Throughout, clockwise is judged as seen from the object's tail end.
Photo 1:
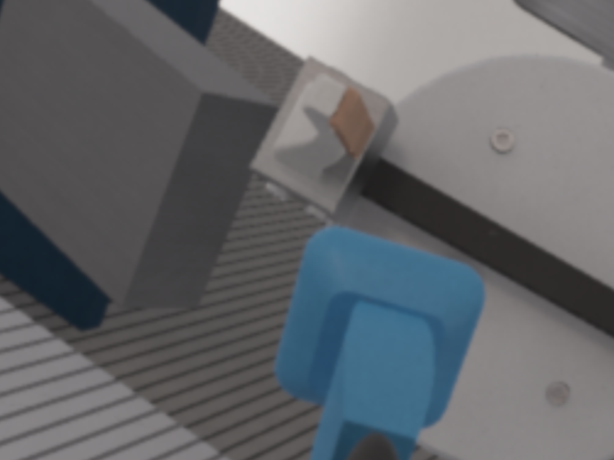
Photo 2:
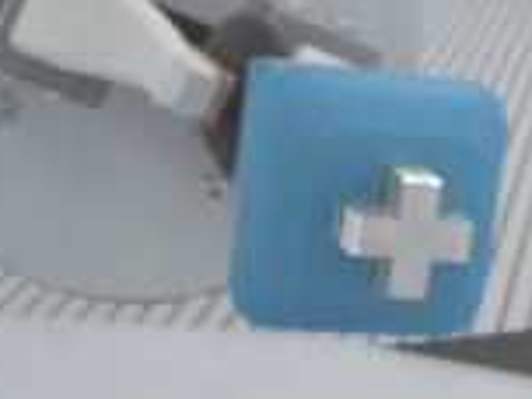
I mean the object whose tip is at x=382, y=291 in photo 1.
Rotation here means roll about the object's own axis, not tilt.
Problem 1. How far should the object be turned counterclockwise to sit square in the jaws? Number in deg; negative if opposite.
17
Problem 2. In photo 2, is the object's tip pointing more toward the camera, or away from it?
toward
